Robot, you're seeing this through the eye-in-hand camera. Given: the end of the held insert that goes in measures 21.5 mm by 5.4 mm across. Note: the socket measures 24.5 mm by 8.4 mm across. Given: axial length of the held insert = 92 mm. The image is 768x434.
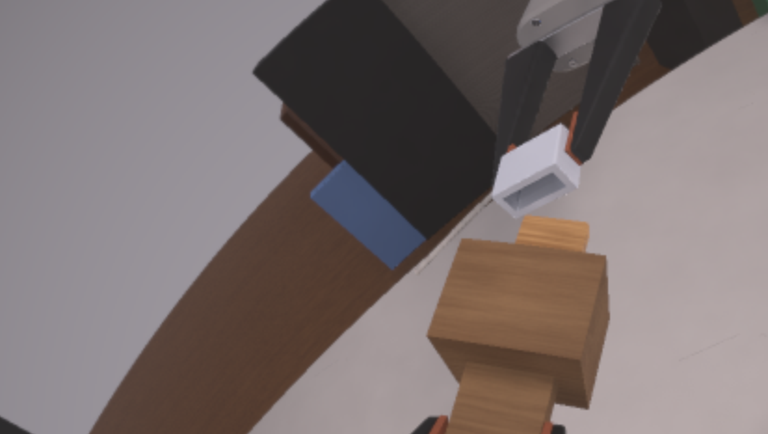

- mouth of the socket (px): [533, 192]
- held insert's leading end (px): [557, 223]
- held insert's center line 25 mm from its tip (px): [538, 286]
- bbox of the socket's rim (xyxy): [502, 172, 566, 211]
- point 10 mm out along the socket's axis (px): [530, 210]
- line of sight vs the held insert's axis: 54.4°
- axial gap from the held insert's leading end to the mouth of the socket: 30 mm
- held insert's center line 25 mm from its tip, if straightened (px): [549, 281]
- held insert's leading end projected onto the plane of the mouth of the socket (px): [566, 165]

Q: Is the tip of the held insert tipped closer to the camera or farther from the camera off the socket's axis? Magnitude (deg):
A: 8.9° closer

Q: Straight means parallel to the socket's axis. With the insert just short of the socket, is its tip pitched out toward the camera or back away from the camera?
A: Out toward the camera

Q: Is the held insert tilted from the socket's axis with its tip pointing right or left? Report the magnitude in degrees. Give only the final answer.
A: 6.8° right

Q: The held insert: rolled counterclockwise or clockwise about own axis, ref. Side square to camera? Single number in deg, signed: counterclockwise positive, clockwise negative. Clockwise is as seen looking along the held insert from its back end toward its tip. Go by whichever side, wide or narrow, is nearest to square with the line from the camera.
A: 16.0

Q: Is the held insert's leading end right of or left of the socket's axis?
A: right

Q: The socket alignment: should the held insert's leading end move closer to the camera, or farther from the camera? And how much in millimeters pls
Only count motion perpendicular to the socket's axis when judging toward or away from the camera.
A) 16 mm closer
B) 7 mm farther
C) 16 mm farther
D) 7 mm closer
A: C

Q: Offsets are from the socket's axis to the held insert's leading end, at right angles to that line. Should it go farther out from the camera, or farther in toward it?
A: Farther out from the camera, 16 mm.

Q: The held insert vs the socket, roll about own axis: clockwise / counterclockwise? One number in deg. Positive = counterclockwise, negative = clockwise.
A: -32.8

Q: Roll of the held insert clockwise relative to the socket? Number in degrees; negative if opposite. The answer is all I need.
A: 32.8
